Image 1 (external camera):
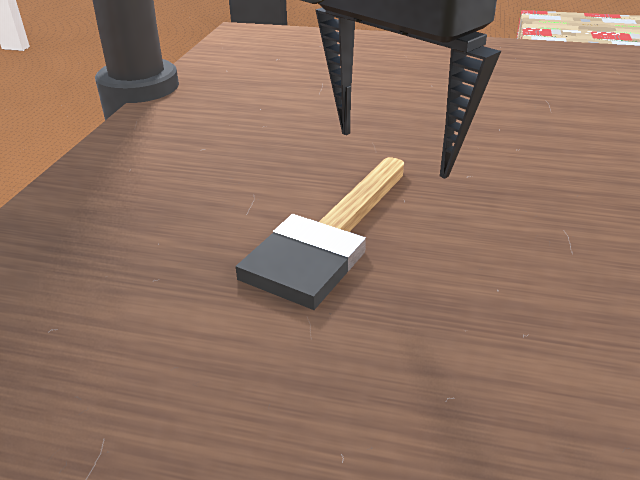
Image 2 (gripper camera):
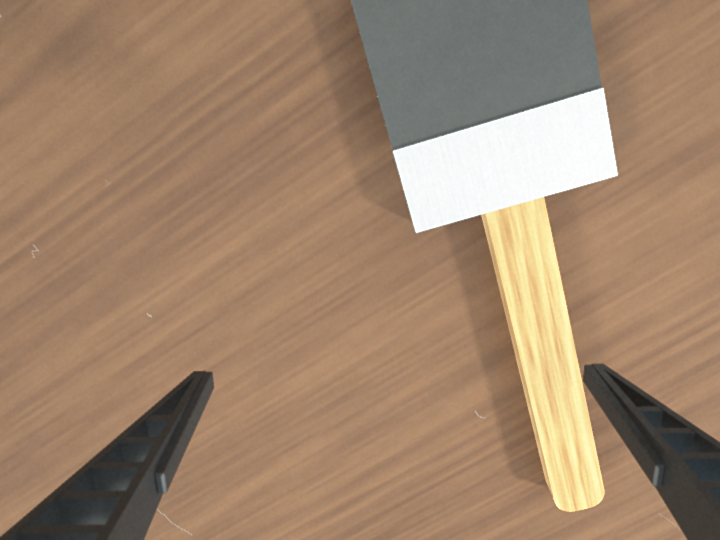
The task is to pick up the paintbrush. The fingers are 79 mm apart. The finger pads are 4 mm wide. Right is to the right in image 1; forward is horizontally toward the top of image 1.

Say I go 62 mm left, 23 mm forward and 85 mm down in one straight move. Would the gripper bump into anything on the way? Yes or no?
Yes
